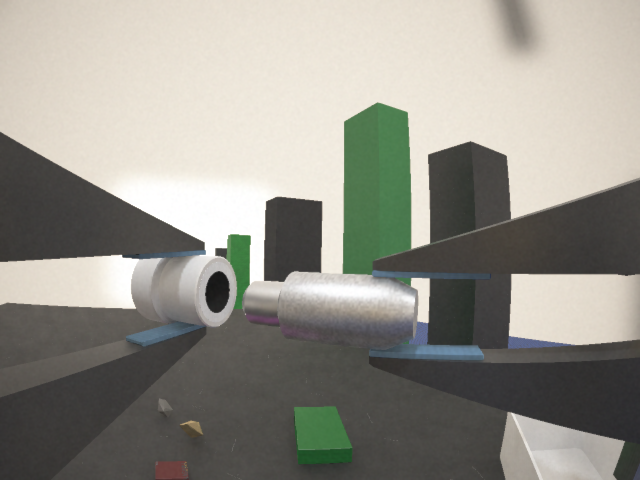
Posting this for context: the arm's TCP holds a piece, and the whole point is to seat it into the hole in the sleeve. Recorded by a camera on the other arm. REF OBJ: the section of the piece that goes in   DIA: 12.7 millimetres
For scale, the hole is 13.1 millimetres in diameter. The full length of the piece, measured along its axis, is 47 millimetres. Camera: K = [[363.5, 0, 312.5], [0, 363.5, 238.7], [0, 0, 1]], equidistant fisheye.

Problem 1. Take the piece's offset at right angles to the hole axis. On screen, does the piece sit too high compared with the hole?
No
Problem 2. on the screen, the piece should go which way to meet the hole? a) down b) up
b
